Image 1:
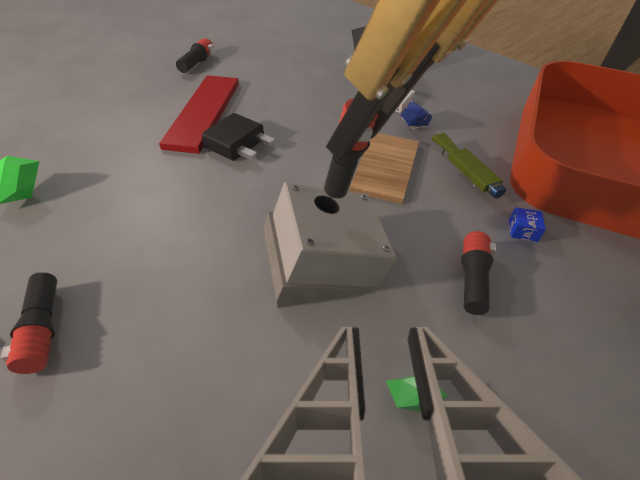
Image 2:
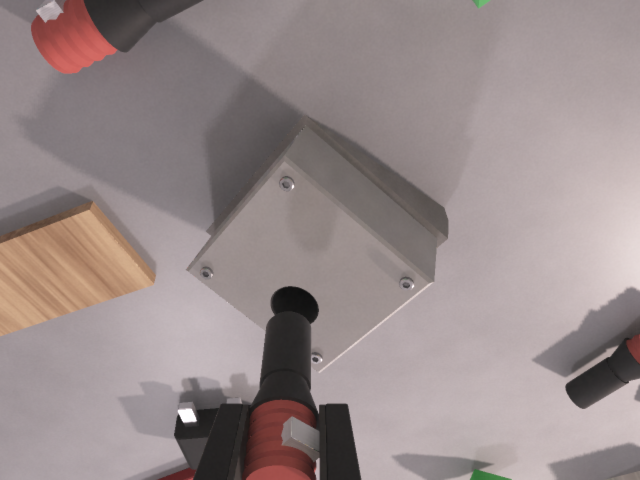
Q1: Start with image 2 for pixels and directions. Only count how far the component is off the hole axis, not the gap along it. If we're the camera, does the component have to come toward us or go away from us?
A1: away from us
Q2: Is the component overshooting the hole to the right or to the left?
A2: right
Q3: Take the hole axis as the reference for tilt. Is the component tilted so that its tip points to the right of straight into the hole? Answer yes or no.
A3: no
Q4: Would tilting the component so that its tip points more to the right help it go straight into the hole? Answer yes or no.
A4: yes
